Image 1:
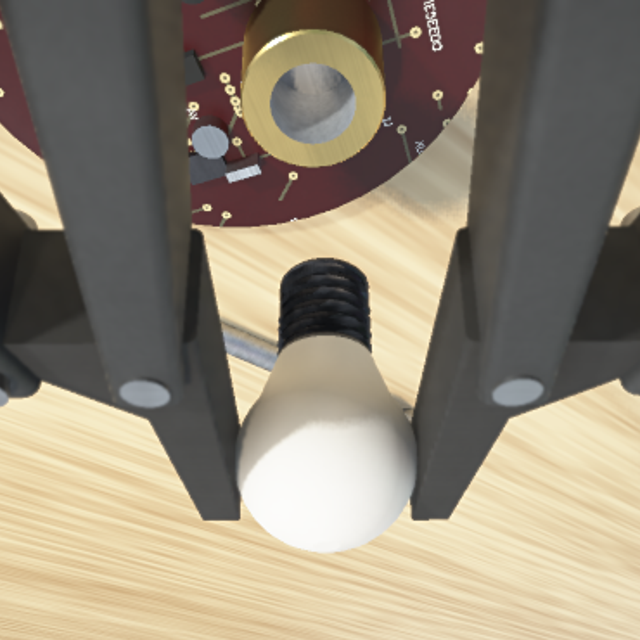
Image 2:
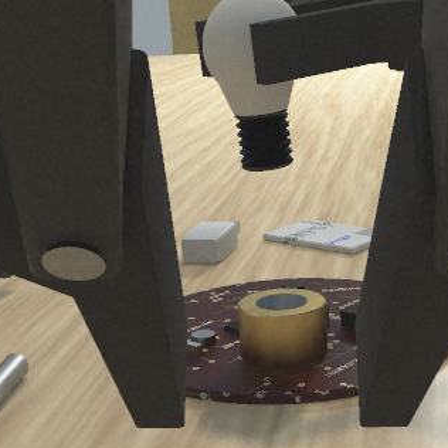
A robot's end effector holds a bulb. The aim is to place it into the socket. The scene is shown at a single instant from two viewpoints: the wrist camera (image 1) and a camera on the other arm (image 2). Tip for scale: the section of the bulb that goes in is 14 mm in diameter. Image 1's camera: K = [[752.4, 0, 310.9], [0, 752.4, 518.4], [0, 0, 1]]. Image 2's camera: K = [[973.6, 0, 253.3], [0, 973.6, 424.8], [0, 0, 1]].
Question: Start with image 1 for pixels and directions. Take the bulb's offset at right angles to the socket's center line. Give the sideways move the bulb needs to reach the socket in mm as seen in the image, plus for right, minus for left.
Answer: -1.7 mm
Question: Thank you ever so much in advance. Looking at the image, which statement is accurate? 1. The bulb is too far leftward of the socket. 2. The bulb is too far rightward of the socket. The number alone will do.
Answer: 2
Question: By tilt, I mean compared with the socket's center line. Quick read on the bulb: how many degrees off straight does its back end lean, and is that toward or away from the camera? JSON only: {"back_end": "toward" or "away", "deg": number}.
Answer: {"back_end": "away", "deg": 4}
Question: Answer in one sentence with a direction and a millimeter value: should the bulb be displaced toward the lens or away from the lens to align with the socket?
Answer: It should be displaced 3.0 mm toward the lens.
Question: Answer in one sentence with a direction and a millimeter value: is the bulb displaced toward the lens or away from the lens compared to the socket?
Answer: It is displaced 3.0 mm away from the lens.
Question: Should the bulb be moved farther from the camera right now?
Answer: No
